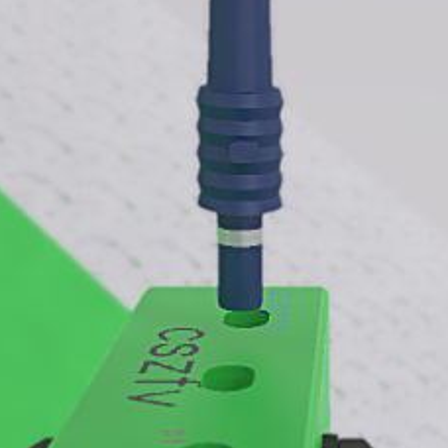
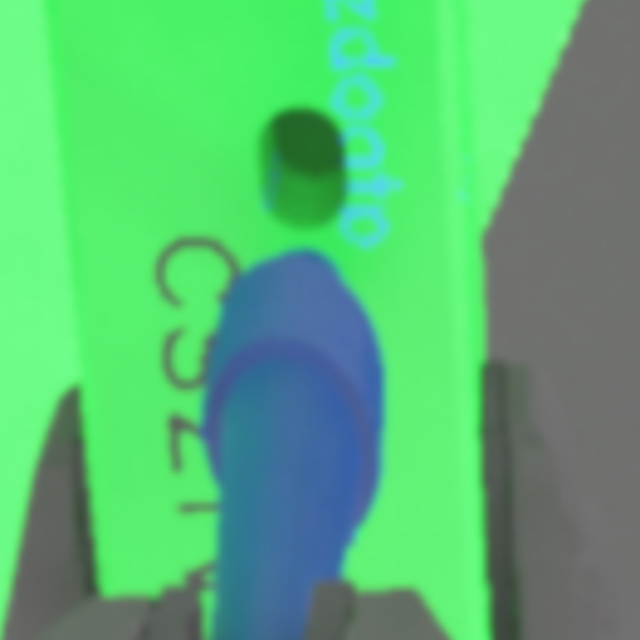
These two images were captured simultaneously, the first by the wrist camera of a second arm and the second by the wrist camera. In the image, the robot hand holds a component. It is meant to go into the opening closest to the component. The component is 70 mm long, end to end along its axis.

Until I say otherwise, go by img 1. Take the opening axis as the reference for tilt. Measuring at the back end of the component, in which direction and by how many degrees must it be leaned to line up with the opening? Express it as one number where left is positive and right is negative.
+2°
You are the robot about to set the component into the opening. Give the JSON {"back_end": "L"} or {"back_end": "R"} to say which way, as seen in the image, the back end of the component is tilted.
{"back_end": "R"}
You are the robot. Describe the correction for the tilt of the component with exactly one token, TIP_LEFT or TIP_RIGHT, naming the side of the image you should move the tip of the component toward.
TIP_RIGHT
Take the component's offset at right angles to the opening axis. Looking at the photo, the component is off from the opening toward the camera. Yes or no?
Yes
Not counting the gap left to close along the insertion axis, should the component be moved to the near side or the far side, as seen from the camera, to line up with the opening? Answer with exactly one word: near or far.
far
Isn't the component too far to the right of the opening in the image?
No
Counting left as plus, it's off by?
0.8 mm
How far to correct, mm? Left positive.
-0.8 mm
